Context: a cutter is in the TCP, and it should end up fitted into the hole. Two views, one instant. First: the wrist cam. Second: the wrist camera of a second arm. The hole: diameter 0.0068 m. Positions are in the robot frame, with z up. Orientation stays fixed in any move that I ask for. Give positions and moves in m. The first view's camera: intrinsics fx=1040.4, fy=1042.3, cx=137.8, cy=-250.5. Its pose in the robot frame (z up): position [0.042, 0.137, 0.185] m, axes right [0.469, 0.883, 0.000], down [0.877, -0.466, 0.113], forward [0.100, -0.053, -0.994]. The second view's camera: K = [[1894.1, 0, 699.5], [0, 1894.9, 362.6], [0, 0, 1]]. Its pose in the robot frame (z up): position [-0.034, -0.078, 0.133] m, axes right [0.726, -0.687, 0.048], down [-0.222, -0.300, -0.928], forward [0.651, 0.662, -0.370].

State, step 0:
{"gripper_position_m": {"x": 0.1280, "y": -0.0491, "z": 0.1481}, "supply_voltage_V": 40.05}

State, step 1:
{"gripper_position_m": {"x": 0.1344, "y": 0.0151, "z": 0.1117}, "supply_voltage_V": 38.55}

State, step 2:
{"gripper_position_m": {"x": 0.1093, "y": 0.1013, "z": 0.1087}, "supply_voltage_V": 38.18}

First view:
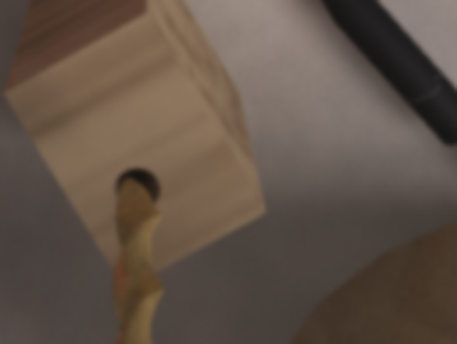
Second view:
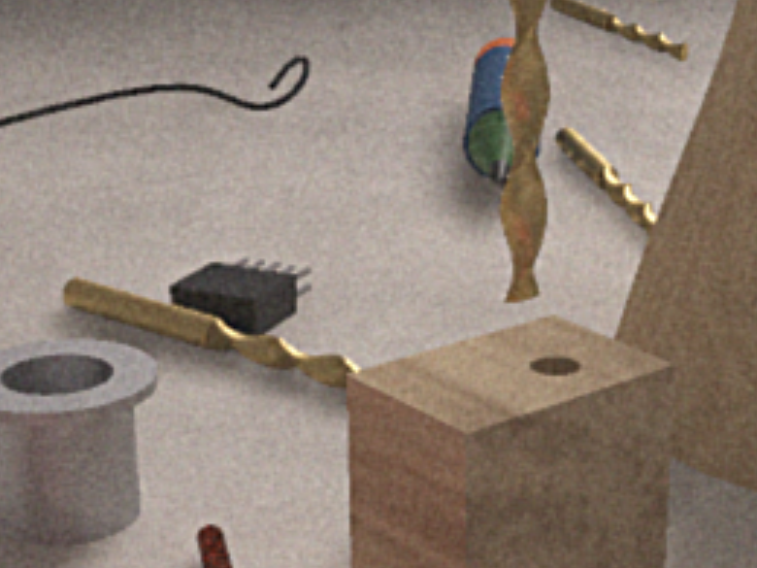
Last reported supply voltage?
38.18 V

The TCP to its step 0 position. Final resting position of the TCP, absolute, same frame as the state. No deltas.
{"x": 0.1280, "y": -0.0491, "z": 0.1481}
